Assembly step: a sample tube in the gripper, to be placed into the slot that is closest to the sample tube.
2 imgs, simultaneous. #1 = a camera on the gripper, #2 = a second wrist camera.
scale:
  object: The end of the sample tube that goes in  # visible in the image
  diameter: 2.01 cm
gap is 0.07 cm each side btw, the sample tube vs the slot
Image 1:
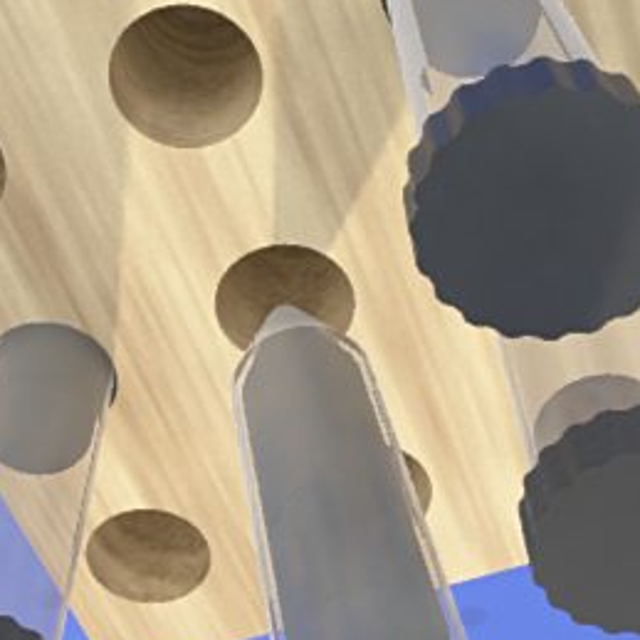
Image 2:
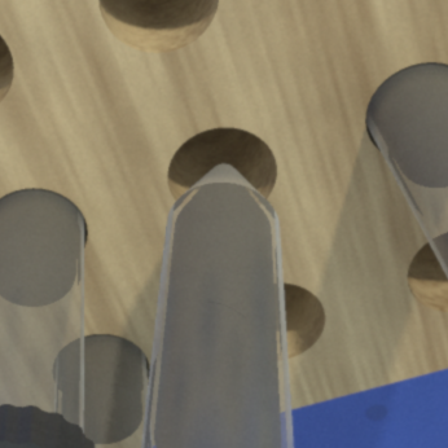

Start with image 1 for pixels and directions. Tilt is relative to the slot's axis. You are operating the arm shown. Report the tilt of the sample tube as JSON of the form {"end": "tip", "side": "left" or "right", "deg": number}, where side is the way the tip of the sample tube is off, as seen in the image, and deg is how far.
{"end": "tip", "side": "left", "deg": 8}

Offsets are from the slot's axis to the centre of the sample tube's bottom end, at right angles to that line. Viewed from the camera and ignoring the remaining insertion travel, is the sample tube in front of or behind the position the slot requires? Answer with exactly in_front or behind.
behind

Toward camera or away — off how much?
1.3 mm away from the camera.

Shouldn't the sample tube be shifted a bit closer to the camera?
Yes
